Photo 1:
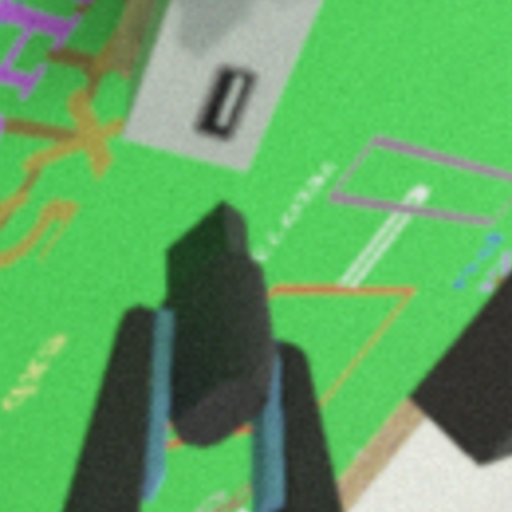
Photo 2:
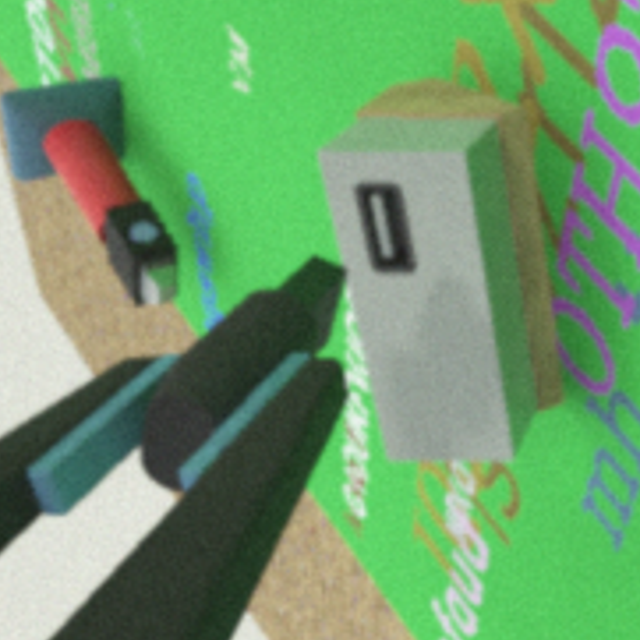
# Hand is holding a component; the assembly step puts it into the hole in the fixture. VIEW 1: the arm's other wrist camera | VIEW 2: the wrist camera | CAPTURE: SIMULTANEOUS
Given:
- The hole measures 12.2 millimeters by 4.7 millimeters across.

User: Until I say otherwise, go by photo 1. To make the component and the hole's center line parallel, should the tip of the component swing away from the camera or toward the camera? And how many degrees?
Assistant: toward, 1°
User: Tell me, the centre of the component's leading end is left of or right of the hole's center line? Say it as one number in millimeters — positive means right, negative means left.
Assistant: -2.7
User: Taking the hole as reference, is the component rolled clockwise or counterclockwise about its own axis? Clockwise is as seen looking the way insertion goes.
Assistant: clockwise
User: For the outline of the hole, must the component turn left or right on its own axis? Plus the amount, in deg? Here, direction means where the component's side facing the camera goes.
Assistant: left, 25°
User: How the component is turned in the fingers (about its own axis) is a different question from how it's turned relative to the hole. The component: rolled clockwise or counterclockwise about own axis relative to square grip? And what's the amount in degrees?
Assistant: clockwise, 25°
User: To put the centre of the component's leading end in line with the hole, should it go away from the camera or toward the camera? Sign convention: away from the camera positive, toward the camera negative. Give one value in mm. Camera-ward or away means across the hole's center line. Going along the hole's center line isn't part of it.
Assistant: -1.1
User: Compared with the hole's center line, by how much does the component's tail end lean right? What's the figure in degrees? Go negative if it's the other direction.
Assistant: 4
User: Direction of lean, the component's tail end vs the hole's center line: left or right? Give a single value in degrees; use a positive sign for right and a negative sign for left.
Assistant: 4
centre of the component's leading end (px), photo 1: (204, 232)
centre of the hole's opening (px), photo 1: (225, 103)
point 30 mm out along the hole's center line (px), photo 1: (224, 231)
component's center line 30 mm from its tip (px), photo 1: (219, 398)
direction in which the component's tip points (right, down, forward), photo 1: [-0.04, -0.54, 0.84]
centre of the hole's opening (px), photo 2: (386, 229)
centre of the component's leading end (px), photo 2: (321, 298)
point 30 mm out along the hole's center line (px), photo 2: (303, 315)
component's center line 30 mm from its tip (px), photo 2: (190, 432)
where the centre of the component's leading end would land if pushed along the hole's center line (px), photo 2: (399, 217)
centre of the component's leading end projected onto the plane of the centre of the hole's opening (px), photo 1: (207, 108)
